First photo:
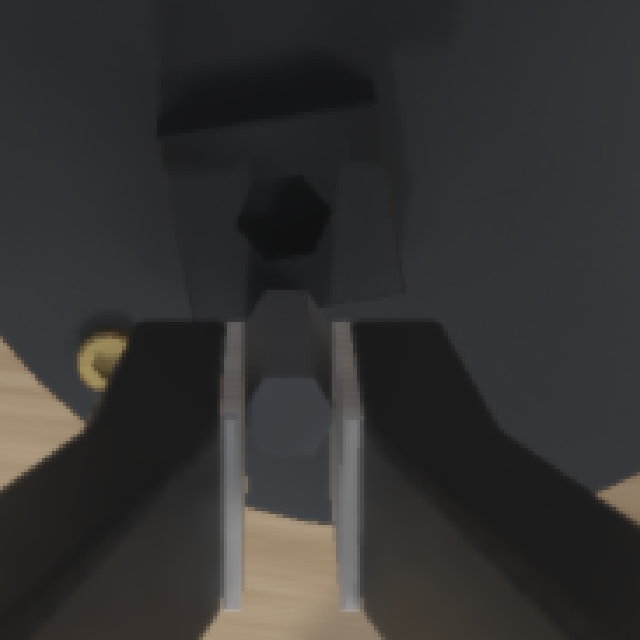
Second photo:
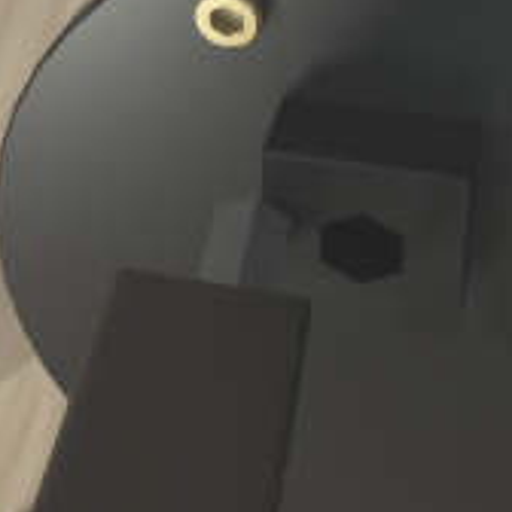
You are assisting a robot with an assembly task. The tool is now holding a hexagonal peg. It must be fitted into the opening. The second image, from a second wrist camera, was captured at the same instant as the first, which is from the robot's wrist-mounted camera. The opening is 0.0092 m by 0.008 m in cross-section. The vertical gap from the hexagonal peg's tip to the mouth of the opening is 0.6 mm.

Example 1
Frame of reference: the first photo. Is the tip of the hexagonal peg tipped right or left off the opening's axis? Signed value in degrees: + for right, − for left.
1
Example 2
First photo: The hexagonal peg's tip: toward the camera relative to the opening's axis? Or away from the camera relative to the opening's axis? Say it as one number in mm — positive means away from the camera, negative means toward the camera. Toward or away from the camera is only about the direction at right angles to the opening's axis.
10.6
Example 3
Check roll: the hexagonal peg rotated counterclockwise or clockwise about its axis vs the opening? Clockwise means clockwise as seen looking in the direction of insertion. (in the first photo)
clockwise
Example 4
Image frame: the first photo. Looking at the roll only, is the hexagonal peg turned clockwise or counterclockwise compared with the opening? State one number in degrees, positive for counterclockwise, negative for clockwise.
-10
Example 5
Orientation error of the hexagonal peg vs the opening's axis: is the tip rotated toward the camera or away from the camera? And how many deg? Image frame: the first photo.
7° away
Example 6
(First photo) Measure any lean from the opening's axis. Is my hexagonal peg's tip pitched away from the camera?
Yes.
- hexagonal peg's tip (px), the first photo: [286, 324]
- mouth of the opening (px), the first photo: [283, 218]
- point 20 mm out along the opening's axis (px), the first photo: [290, 301]
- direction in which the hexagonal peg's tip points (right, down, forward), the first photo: [0.00, -0.28, 0.96]
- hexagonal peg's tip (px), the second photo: [250, 227]
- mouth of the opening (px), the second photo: [361, 249]
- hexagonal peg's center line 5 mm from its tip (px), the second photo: [241, 268]
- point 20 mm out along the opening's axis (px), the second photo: [308, 435]
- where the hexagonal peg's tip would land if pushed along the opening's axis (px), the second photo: [252, 222]
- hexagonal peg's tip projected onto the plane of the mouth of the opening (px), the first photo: [286, 322]
